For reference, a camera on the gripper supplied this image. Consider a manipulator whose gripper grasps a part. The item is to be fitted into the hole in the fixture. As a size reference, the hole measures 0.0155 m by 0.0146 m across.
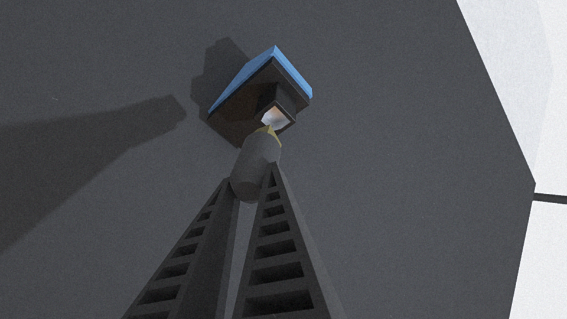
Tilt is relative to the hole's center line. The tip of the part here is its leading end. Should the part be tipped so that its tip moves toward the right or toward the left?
Its tip should move toward the left.
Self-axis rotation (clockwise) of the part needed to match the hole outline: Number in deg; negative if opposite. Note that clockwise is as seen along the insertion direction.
-15
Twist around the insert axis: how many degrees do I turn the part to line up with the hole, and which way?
15°, counterclockwise
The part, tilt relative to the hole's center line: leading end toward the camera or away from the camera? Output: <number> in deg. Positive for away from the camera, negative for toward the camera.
+3
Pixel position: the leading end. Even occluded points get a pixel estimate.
[265, 138]
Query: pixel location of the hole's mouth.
[274, 120]
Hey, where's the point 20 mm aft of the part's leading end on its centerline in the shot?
[259, 158]
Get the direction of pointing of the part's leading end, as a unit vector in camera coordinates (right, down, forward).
[0.11, -0.61, 0.79]
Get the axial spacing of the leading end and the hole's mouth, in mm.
21 mm
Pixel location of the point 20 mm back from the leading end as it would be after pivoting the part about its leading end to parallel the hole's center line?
[261, 160]
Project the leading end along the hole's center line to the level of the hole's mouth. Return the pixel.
[268, 119]
